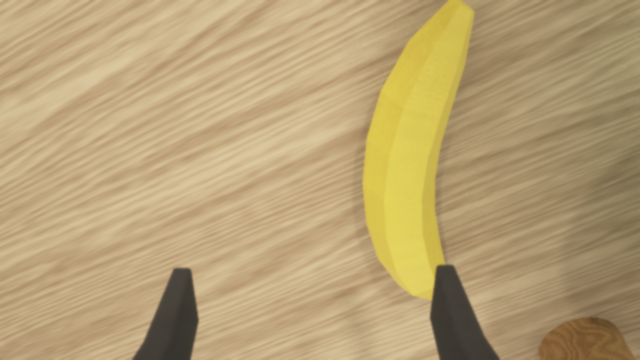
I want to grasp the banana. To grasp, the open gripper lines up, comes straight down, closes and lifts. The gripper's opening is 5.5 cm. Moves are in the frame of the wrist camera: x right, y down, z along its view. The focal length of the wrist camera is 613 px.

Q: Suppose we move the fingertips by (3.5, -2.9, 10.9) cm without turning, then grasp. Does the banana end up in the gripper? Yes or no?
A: Yes

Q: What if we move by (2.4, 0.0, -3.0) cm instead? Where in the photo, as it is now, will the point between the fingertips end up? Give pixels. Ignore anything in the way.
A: (446, 325)

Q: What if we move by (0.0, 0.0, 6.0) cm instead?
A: (315, 260)

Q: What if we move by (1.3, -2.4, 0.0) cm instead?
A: (369, 189)

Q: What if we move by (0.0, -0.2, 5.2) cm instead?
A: (315, 256)
